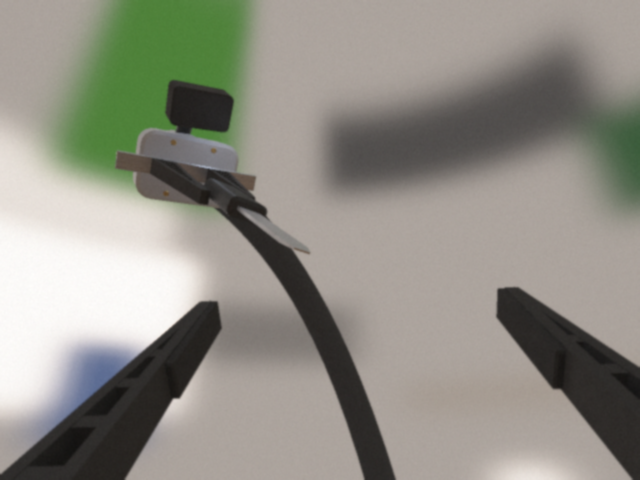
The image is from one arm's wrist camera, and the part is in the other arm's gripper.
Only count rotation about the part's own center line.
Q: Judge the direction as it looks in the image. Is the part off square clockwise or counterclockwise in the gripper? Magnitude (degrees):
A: Clockwise, 12°
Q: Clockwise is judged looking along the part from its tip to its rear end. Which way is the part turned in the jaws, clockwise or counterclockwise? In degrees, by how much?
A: Clockwise, 12°
